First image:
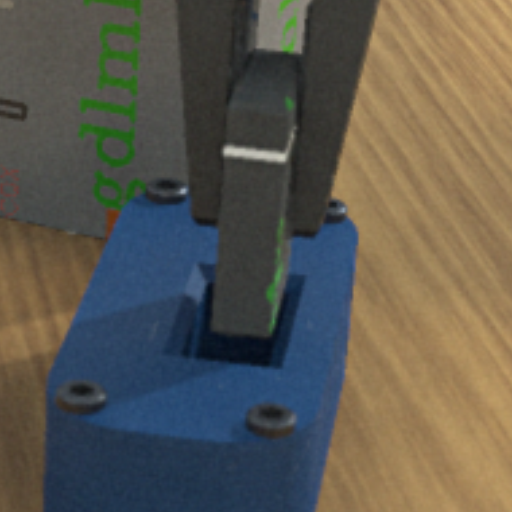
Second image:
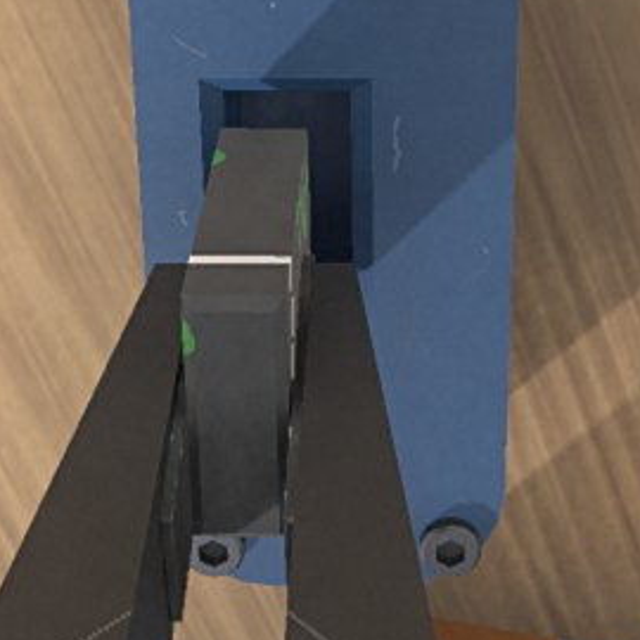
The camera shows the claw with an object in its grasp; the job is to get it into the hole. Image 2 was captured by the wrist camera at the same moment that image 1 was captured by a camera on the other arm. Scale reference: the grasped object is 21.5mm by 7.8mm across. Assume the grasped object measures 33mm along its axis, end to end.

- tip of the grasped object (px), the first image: (251, 304)
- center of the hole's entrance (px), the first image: (236, 313)
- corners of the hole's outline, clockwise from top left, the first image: (207, 269), (290, 279), (268, 360), (179, 350)
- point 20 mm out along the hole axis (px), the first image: (246, 177)
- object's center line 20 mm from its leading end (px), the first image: (261, 167)
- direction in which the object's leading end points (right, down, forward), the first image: [-0.09, 0.87, 0.49]
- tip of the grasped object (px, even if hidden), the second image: (268, 230)
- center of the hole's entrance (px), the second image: (288, 223)
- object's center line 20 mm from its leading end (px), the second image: (250, 340)
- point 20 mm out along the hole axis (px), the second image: (275, 331)
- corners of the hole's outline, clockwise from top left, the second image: (221, 98), (350, 98), (353, 341), (230, 341)
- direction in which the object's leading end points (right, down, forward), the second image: [0.00, -0.37, 0.93]
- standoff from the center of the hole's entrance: 2 mm
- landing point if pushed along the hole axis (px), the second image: (269, 222)
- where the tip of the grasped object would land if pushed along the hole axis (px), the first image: (250, 315)

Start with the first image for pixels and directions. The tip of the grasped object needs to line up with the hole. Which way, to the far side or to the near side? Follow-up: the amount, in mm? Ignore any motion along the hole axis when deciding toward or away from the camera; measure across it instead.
0 mm

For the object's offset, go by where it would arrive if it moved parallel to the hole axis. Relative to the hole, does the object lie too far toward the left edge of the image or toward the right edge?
It lies too far toward the right edge.

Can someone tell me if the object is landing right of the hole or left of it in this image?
It's landing right of it.

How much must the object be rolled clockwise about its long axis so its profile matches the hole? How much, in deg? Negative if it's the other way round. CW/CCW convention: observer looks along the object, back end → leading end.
0

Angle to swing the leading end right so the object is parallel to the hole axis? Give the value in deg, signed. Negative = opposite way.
0

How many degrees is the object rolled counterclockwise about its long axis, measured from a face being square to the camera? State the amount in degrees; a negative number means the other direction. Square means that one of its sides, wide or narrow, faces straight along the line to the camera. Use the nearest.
-5

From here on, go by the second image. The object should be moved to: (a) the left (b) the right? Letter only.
b

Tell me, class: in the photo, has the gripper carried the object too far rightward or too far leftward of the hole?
It has carried it too far leftward.
